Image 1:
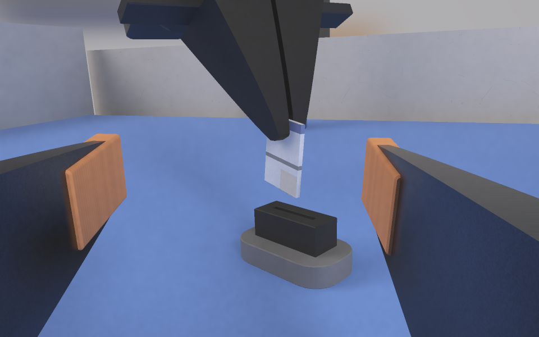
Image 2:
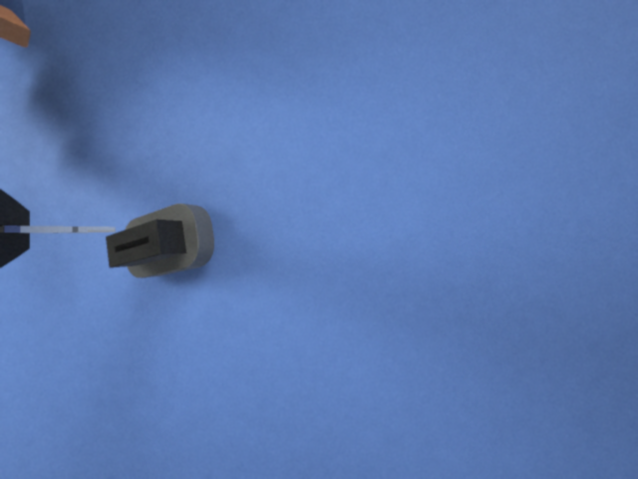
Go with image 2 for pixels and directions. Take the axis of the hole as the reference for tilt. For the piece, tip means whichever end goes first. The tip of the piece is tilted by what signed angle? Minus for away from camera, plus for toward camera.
+7°
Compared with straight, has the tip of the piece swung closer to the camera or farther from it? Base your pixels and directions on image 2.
closer
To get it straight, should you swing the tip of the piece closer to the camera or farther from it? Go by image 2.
farther
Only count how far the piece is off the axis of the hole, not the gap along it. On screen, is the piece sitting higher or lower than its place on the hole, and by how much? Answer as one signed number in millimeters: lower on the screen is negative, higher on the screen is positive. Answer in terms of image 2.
+6 mm
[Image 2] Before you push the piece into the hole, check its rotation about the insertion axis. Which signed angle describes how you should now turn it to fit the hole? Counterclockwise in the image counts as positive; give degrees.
+11°
